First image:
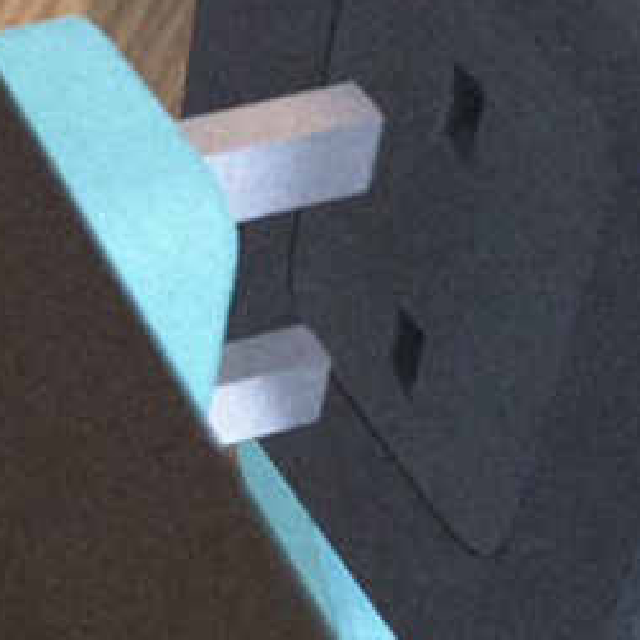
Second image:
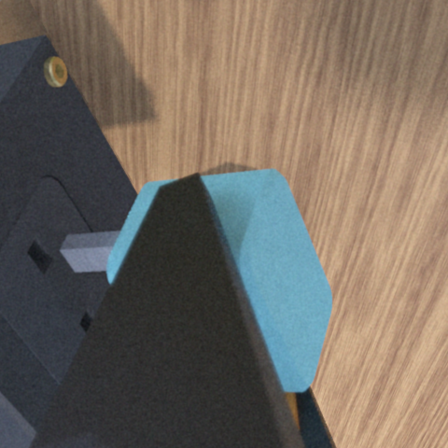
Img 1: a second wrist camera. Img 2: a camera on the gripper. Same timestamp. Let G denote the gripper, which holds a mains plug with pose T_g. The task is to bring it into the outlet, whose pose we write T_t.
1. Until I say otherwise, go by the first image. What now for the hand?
It's lined up and straight, so slide it straight in.
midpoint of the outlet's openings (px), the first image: (429, 237)
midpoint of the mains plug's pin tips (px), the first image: (340, 258)
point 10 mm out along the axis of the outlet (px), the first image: (304, 268)
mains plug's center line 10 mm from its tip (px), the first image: (213, 289)
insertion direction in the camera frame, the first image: [0.95, -0.23, 0.23]
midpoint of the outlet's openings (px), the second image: (66, 292)
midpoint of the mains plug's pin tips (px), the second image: (94, 290)
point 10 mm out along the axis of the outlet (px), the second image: (106, 290)
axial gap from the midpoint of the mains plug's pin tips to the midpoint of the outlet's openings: 7.1 mm
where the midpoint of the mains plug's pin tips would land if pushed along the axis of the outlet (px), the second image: (66, 291)
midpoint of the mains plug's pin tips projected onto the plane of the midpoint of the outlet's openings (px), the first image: (428, 237)
